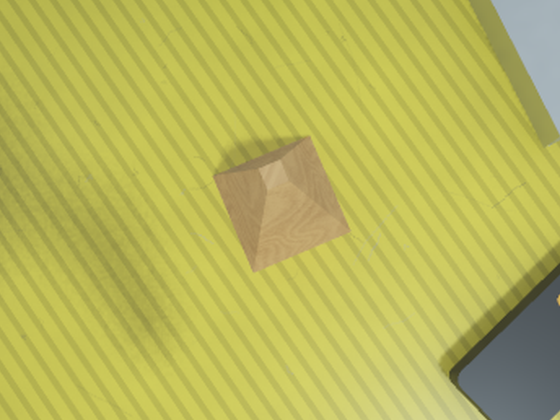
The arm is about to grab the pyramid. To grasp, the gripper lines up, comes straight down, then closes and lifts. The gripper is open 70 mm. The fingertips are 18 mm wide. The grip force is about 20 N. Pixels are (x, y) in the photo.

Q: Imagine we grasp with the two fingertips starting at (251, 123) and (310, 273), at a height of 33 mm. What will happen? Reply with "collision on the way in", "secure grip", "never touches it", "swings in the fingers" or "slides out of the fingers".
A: secure grip
